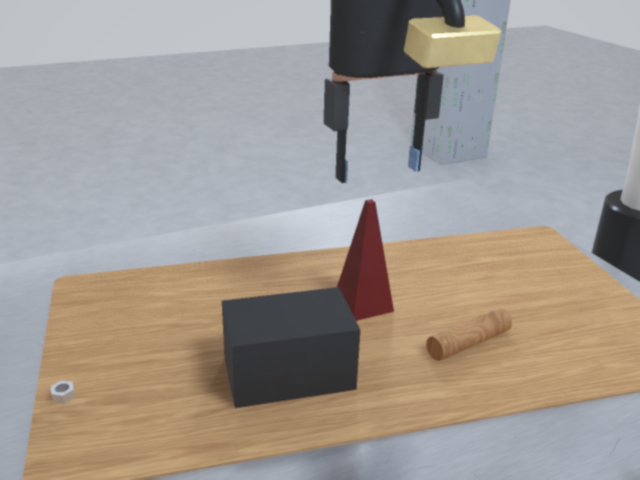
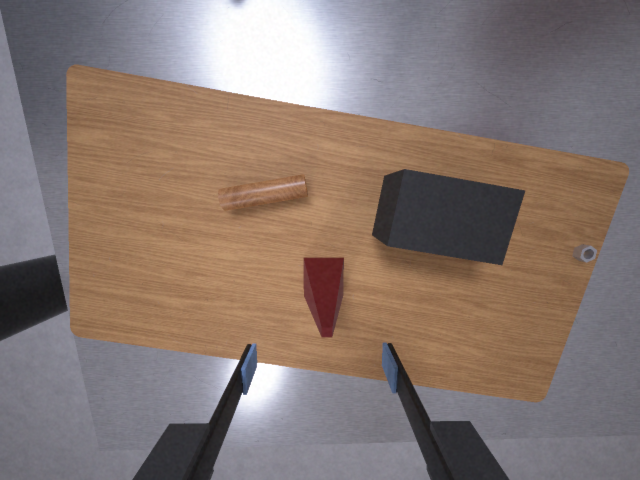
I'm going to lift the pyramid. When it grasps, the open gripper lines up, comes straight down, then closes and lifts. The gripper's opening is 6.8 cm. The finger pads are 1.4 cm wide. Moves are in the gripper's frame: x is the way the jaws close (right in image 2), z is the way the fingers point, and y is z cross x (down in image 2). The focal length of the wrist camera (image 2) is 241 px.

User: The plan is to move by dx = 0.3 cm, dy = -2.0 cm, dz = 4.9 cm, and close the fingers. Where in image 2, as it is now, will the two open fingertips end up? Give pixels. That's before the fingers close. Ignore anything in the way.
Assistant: [276, 286] and [369, 285]

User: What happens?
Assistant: The fingers miss it, and close on air.

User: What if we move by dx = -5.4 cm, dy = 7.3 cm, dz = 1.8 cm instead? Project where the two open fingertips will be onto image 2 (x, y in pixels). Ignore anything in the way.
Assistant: [188, 436] and [290, 435]

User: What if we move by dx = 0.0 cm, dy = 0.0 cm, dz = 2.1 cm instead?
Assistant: [265, 333] and [373, 332]

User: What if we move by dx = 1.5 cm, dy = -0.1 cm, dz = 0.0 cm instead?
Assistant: [285, 352] and [410, 352]

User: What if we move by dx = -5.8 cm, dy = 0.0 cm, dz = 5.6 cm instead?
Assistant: [200, 308] and [288, 307]

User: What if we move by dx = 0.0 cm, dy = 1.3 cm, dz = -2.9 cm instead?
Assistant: [242, 422] and [397, 421]

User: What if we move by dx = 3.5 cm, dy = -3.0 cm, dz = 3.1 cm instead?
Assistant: [321, 281] and [425, 280]

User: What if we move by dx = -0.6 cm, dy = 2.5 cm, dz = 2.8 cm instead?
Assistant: [260, 361] and [360, 361]
